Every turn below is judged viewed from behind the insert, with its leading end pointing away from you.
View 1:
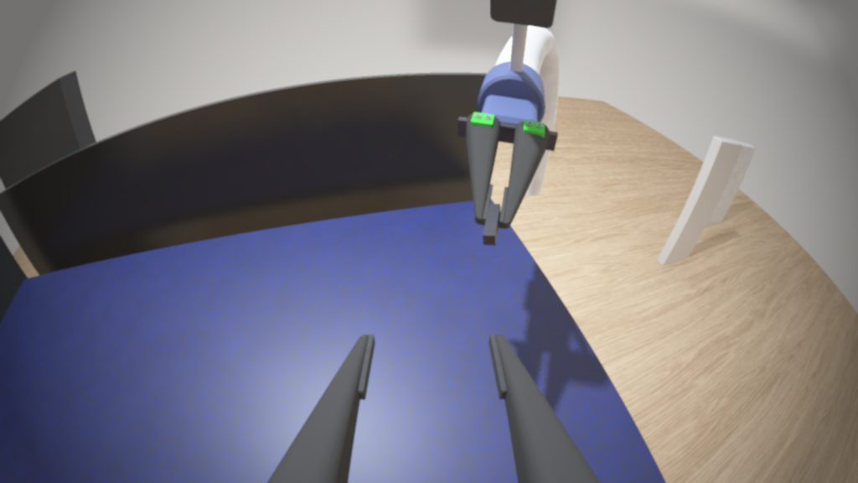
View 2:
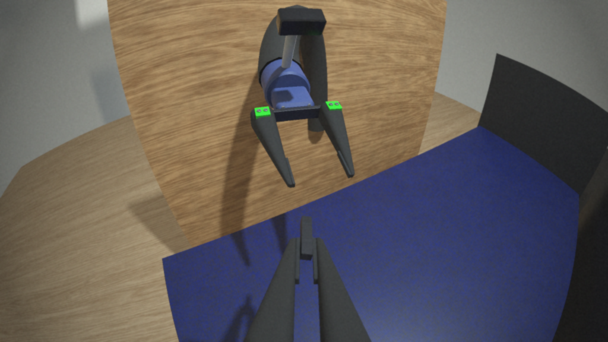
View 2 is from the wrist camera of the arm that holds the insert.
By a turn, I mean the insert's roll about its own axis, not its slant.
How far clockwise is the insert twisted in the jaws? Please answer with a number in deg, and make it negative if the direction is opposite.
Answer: 10
